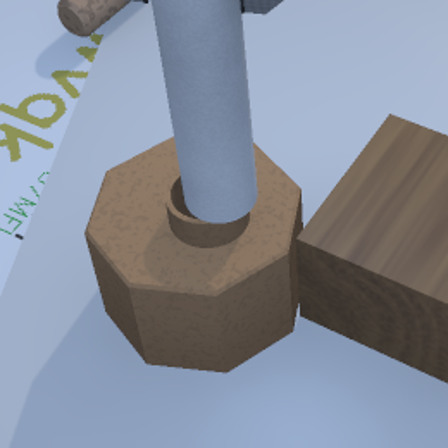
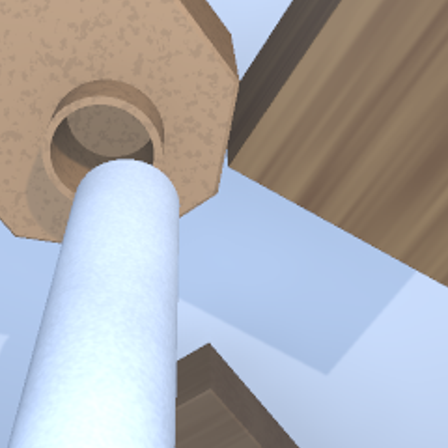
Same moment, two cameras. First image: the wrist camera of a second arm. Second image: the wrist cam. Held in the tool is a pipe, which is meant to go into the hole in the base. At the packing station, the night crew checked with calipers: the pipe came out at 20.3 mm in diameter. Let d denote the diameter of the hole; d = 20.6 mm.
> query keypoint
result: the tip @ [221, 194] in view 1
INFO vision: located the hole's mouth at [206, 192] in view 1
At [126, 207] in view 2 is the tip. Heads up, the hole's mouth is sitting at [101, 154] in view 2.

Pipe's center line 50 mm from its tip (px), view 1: [204, 63]
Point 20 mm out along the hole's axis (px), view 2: [90, 197]
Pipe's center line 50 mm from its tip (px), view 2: [102, 377]
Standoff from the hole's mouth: 8 mm
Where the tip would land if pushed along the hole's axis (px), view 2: [129, 191]
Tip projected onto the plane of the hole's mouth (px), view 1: [223, 212]
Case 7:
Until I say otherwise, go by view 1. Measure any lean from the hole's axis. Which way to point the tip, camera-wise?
Toward the camera.
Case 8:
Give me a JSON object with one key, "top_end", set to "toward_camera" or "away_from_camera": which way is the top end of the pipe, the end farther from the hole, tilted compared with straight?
{"top_end": "toward_camera"}
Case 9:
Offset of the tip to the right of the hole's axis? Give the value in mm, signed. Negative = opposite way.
4
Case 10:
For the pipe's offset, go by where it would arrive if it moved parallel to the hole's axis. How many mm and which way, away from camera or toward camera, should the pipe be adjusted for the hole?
9 mm away from the camera.
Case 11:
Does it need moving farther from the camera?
Yes.
